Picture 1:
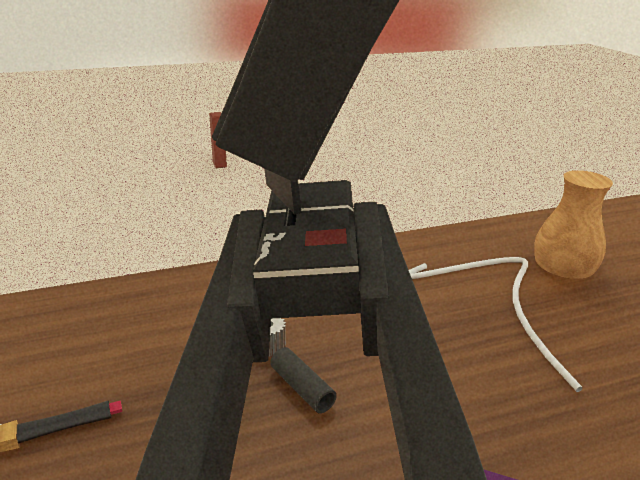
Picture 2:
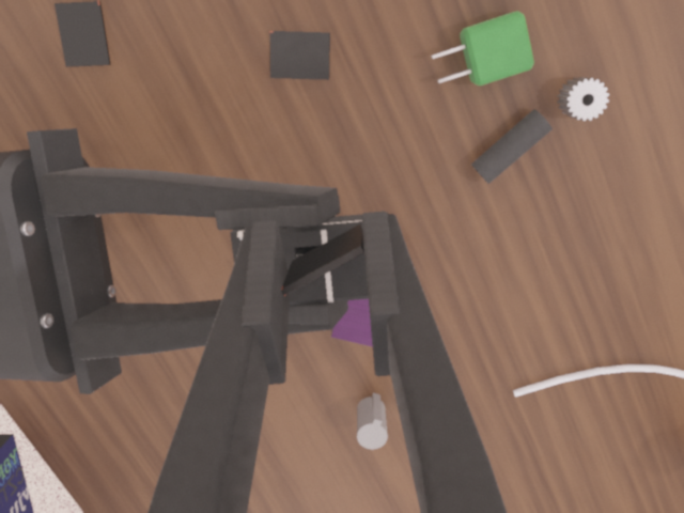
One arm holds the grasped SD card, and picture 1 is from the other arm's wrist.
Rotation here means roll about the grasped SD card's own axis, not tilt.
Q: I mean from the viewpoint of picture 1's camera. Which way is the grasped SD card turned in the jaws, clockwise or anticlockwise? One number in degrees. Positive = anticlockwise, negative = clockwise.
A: 24
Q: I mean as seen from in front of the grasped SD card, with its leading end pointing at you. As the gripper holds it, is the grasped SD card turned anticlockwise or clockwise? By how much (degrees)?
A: 24° clockwise
